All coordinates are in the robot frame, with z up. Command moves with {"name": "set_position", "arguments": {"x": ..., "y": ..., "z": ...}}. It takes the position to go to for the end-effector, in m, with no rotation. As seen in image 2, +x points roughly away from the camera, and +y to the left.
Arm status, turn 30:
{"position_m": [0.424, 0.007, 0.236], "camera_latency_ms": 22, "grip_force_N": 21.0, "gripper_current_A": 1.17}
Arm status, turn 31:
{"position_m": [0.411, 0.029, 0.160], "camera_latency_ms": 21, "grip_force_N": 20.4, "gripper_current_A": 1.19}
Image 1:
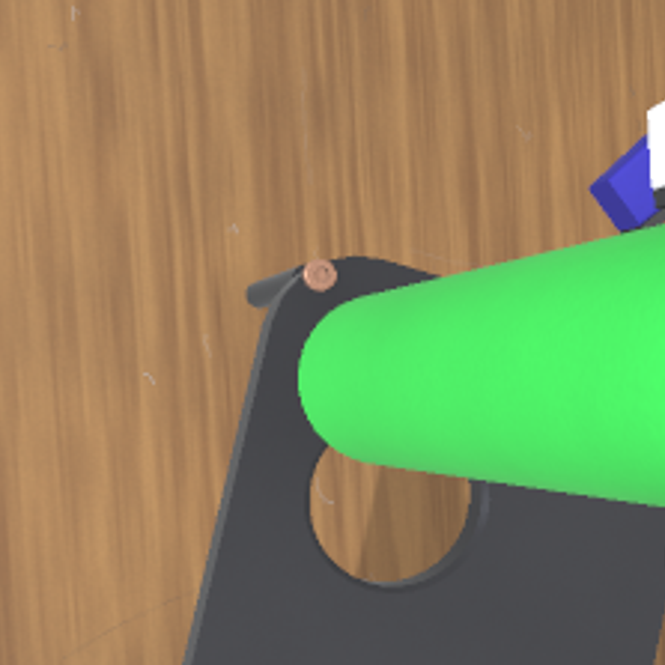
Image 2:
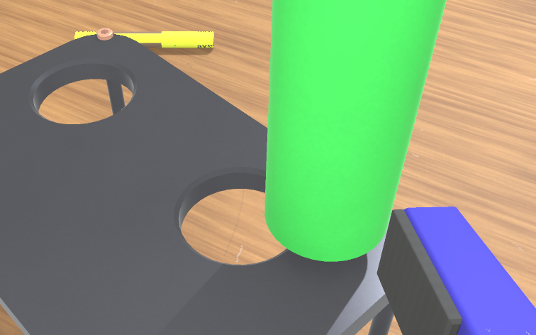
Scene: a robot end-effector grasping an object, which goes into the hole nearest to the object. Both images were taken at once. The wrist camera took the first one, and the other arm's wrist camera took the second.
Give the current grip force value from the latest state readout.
20.4 N
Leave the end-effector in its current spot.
{"name": "set_position", "arguments": {"x": 0.411, "y": 0.029, "z": 0.160}}
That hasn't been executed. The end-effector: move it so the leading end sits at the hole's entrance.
{"name": "set_position", "arguments": {"x": 0.417, "y": 0.048, "z": 0.153}}
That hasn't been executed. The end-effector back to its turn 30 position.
{"name": "set_position", "arguments": {"x": 0.424, "y": 0.007, "z": 0.236}}
